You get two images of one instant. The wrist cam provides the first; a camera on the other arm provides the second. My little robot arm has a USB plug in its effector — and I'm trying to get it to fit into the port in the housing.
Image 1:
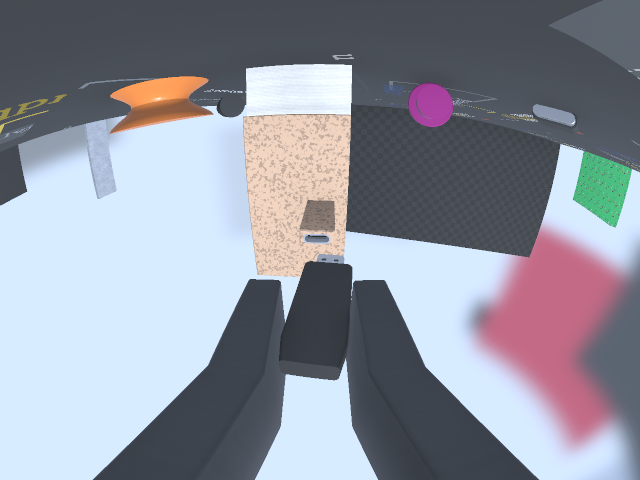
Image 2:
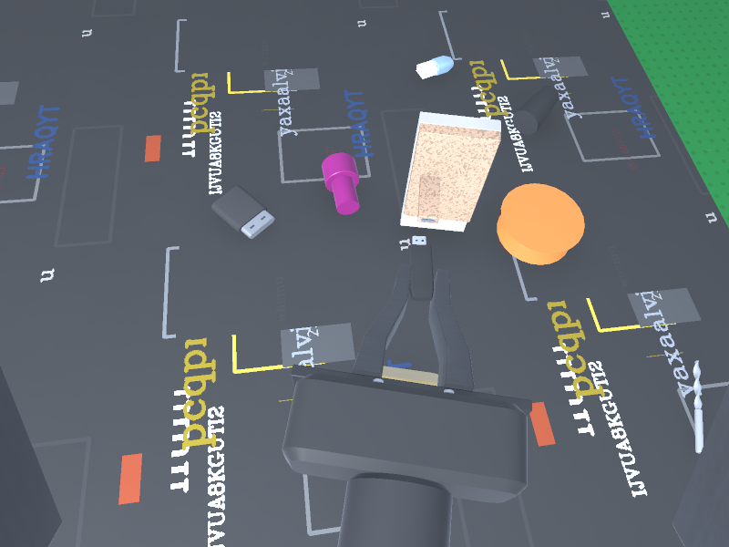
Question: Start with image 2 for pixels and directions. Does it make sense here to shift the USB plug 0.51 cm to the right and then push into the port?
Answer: No. Tilt the USB plug's back end 5 degrees to the left, pivoting on its leading end. Then make that move, and slide it straight in.

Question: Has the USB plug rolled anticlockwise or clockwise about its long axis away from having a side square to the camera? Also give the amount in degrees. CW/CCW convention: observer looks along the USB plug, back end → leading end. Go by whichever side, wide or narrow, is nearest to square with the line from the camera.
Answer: Can't tell exactly from this view: somewhere between 29 degrees clockwise and 1 degree anticlockwise. A closer look or another angle would help.
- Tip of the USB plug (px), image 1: [331, 257]
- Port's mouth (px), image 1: [316, 238]
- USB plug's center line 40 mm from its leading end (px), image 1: [309, 367]
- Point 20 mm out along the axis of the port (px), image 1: [312, 271]
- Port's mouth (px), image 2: [428, 220]
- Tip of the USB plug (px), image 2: [419, 236]
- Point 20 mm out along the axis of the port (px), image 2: [427, 248]
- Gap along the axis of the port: 1.24 cm
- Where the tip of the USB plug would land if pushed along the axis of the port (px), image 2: [419, 219]
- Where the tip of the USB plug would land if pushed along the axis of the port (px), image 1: [331, 238]

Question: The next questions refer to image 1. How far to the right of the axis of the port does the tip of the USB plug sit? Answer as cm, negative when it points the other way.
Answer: 0.51
